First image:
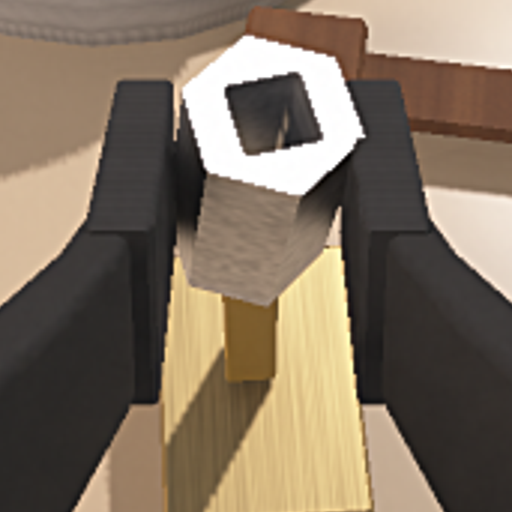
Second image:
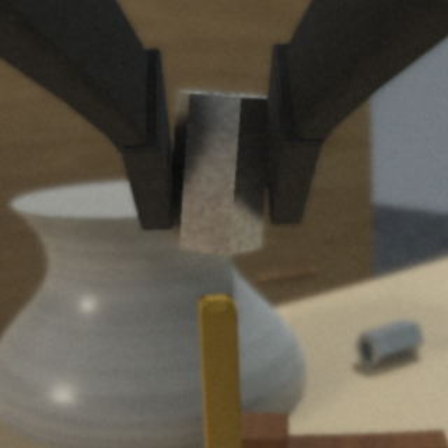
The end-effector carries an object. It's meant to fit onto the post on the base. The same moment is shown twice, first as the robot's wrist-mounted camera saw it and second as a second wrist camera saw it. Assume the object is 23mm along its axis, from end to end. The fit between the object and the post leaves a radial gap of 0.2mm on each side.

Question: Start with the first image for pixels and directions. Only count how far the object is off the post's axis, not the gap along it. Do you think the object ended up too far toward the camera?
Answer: Yes

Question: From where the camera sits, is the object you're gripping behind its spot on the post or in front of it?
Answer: In front

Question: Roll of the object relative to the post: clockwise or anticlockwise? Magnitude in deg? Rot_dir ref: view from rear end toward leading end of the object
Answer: anticlockwise, 13°

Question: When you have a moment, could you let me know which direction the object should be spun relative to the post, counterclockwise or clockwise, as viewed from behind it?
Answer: Clockwise

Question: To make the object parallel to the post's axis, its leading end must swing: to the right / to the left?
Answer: right

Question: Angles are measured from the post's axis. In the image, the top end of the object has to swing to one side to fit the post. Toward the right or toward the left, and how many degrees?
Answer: Toward the left, 6°

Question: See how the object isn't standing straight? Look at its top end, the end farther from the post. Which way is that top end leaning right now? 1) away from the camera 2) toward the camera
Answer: 2
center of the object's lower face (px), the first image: (244, 235)
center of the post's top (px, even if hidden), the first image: (247, 198)
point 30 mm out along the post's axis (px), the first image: (245, 32)
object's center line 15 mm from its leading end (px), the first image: (261, 160)
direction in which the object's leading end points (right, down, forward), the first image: [-0.11, 0.52, 0.85]
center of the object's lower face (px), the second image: (213, 243)
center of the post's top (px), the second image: (216, 297)
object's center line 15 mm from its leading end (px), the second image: (220, 146)
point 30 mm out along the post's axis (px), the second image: (209, 122)
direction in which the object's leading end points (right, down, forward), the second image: [-0.07, 0.99, 0.10]
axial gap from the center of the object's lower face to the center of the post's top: 12 mm
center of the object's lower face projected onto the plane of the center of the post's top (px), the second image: (216, 315)
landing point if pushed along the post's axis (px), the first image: (245, 288)
